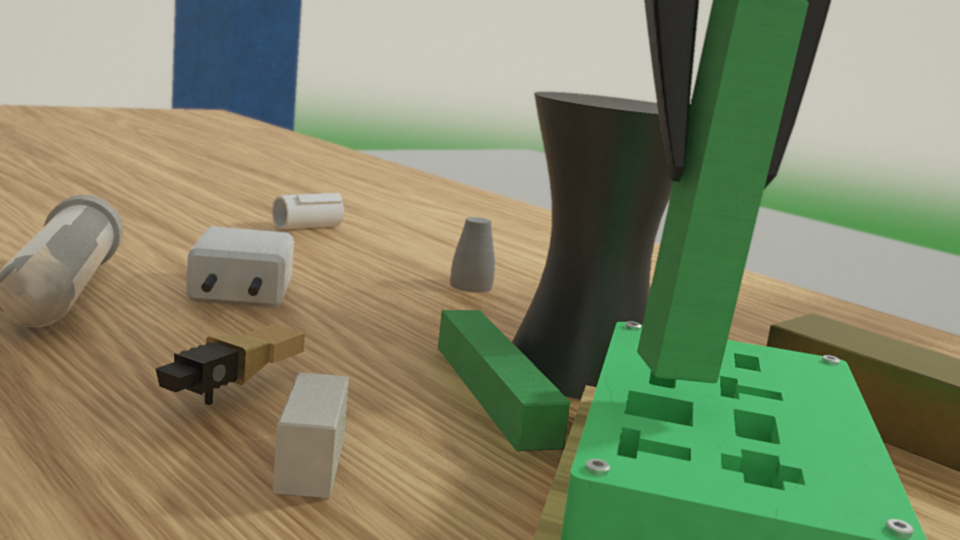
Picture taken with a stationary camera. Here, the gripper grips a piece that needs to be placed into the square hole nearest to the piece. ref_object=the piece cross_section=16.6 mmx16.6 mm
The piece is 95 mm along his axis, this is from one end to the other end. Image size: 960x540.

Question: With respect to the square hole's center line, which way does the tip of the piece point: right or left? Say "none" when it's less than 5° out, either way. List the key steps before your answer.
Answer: Tip at (675,369)
50 mm back along its center line: (718,181)
If it were straight, that would be at (708,180)
The difference has a component of 10.1 px right
At about 4.14 px/mm, that's 10.1 / 4.14 = 2.4 mm
Its upper end leans asin(2.4 / 50) = 3° that way, so its tip points left
Final answer: none
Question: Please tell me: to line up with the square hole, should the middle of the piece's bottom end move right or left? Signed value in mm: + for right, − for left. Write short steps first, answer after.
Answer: Tip at (675,369), square hole at (659,407)
Gap along the axis ≈ 10.6 mm
Pushed straight in, it lands at (669,406)
Its miss has a component of 9.1 px right
Scale that way ≈ 3.89 px/mm
Offset = 9.1 / 3.89 = 2.3 mm
Final answer: -2.3
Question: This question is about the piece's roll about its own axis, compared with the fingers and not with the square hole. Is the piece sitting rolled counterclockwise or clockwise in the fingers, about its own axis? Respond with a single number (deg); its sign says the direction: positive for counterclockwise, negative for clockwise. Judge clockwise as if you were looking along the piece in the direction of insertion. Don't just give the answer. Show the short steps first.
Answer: Across its tip, its midline runs from (647,366) to (703,372)
Square in the fingers, that would run from (646,363) to (704,374)
So it's rolled about 14° counterclockwise
Final answer: 14
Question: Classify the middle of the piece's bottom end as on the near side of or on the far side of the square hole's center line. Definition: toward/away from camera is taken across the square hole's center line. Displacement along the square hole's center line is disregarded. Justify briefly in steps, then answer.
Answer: Tip at (675,369), square hole at (659,407)
Gap along the axis ≈ 10.6 mm
Pushed straight in, it lands at (669,406)
Its miss has a component of 2.9 px to the far side
Scale that way ≈ 1.38 px/mm
Offset = 2.9 / 1.38 = 2.1 mm
Final answer: Far side
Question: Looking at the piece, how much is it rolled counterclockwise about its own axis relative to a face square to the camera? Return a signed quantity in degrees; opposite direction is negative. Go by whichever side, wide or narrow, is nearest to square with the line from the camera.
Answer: 23
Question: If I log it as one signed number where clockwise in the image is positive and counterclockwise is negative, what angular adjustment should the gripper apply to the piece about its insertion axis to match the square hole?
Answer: 20°
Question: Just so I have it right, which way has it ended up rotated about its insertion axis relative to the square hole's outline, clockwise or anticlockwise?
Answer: Anticlockwise
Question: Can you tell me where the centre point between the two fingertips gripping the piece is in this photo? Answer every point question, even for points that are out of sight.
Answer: (721,181)
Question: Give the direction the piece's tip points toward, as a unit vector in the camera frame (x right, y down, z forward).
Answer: [-0.16, 0.96, 0.25]
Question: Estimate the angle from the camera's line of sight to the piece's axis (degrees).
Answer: 72°
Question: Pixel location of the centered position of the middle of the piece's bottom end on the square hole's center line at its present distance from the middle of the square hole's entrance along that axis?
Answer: (666,369)
